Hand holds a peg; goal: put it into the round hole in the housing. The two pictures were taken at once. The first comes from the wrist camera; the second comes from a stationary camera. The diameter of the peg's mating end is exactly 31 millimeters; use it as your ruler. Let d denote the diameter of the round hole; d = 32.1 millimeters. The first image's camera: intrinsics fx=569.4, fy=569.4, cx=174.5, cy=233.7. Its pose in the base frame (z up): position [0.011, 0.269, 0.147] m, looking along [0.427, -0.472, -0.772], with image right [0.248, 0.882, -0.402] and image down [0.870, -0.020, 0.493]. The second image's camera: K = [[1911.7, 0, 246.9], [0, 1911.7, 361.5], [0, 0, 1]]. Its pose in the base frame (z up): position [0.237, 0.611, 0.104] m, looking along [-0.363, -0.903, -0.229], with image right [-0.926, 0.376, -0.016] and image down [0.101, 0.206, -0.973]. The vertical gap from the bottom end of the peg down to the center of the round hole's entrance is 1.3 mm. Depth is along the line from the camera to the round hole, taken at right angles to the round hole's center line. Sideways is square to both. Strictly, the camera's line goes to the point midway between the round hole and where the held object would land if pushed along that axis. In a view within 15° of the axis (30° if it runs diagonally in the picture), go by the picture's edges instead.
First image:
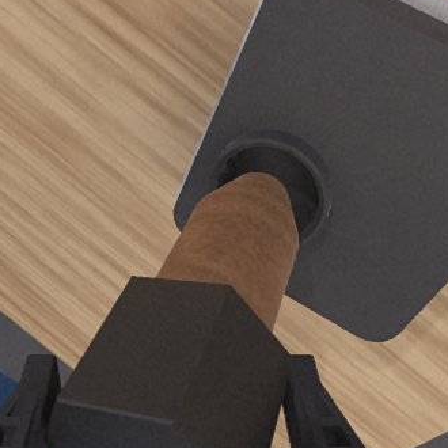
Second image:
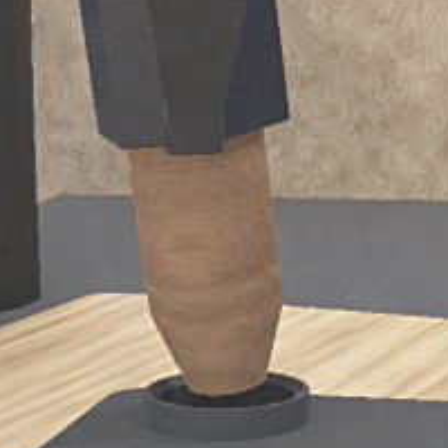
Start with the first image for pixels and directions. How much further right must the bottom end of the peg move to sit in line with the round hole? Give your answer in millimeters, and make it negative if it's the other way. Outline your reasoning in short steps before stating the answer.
Tip at (259, 197), round hole at (264, 197)
Gap along the axis ≈ 1.3 mm
Pushed straight in, it lands at (260, 195)
Its miss has a component of 4.6 px left
Scale that way ≈ 3.29 px/mm
Offset = 4.6 / 3.29 = 1.4 mm
Answer: 1.4
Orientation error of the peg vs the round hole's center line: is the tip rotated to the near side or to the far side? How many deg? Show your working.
If it were straight, the peg would be seen about 32° from end-on
It's seen about 37° from end-on
Its tail end leans 37 - 32 = 5° to the far side, so its tip points to the near side
Answer: Near side, 5°
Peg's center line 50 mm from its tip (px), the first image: (209, 312)
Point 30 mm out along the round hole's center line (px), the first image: (232, 248)
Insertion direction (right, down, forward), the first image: [0.40, -0.49, 0.77]
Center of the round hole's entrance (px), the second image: (226, 388)
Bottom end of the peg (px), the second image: (227, 382)
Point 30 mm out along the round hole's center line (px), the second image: (223, 261)
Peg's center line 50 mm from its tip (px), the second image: (199, 171)
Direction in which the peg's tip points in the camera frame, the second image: [0.12, 0.95, 0.29]
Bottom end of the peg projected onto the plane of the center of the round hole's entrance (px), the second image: (227, 387)
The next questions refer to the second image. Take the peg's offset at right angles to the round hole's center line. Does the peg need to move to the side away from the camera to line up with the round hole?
No
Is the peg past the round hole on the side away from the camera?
Yes
